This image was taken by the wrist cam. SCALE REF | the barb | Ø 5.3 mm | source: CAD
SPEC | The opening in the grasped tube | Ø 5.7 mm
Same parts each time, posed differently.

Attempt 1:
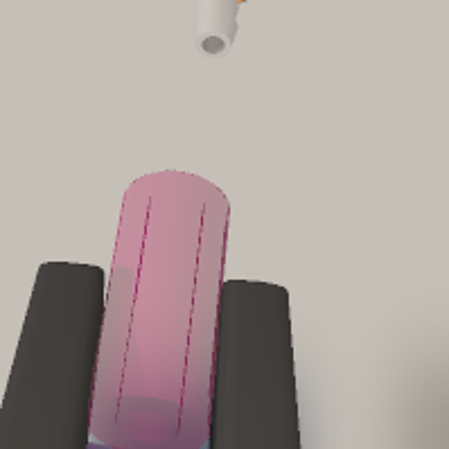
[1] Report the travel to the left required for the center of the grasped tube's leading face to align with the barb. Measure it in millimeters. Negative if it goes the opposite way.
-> -2.5

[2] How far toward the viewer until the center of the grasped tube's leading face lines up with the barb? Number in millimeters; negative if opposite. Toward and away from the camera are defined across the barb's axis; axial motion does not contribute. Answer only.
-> 2.9

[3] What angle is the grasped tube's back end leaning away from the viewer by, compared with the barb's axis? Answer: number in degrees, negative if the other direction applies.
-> 1

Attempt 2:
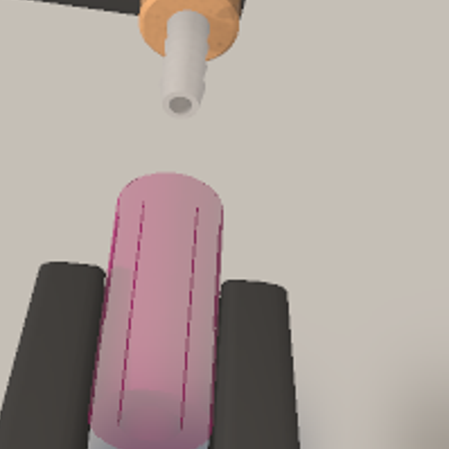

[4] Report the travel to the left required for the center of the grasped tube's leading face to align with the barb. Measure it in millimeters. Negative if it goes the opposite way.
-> 0.0

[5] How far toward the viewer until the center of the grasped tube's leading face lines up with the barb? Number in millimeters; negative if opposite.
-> 0.0

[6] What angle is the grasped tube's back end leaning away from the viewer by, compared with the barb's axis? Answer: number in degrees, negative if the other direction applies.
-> 0

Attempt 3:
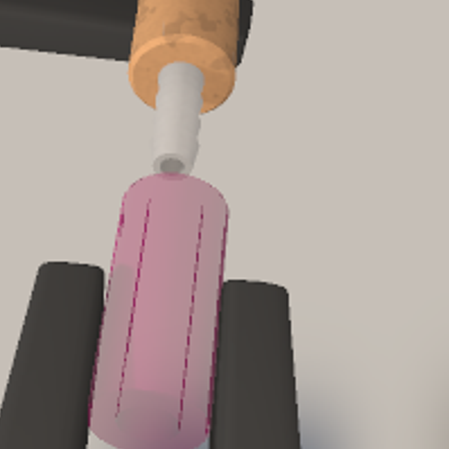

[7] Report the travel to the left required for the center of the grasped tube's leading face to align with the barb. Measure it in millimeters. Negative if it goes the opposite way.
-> 0.7

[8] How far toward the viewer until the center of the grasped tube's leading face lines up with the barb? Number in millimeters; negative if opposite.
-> 1.0

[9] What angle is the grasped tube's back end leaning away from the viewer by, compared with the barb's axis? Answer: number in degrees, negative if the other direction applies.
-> 0

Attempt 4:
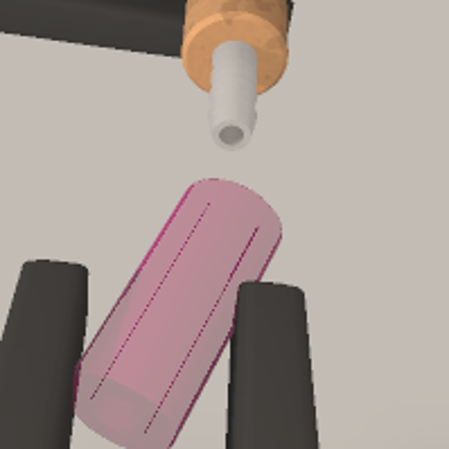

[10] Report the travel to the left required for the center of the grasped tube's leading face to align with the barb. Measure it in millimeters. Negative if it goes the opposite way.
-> 0.4

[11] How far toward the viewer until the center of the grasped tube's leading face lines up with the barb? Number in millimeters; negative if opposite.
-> 4.3

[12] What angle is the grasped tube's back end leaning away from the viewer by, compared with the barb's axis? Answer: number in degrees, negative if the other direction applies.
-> 6

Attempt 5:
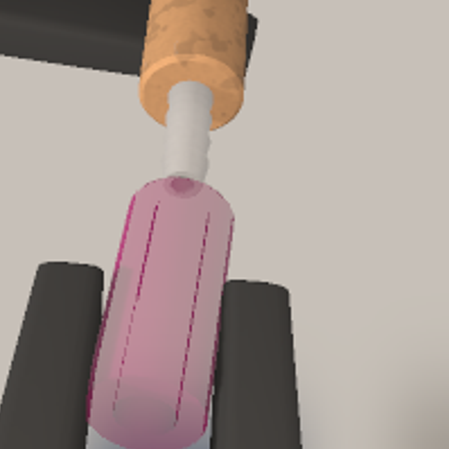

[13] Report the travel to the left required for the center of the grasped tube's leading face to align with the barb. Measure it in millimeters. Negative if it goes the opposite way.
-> 0.1

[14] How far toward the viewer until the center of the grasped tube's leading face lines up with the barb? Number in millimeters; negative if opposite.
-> -1.2

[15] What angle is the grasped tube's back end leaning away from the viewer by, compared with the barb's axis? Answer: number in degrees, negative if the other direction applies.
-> -5

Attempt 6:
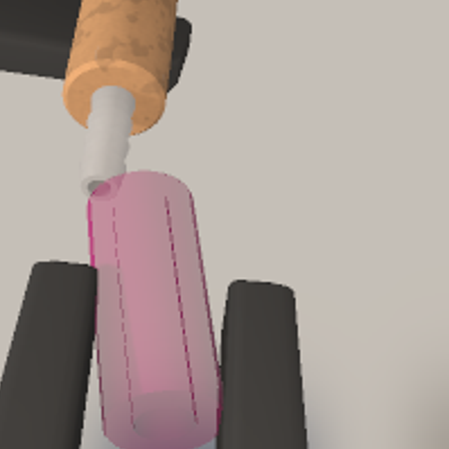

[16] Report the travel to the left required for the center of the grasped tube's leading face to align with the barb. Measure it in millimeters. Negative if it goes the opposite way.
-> 4.5

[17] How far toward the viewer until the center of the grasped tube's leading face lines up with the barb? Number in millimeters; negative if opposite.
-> -5.1

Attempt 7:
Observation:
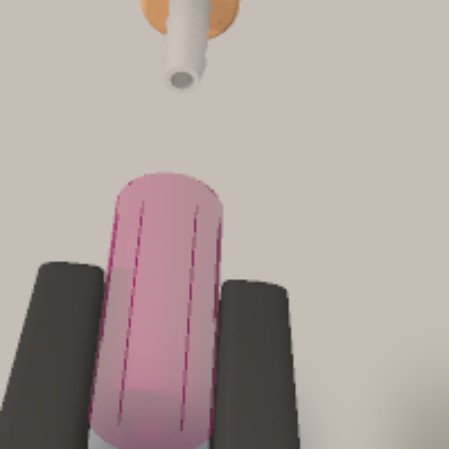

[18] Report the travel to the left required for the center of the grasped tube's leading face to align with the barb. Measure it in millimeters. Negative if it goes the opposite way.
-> 0.0

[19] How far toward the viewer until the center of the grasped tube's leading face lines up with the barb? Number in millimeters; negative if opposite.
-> 0.2

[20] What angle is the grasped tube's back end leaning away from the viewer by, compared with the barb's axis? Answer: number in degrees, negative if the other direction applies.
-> 0

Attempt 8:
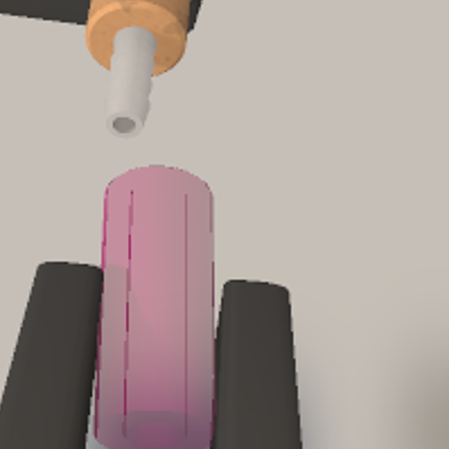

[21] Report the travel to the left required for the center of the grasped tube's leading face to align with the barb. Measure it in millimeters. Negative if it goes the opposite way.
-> 4.5

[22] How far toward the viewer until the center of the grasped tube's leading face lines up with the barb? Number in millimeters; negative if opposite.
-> -3.9

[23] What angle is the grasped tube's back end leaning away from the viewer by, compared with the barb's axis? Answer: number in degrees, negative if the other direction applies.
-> 7
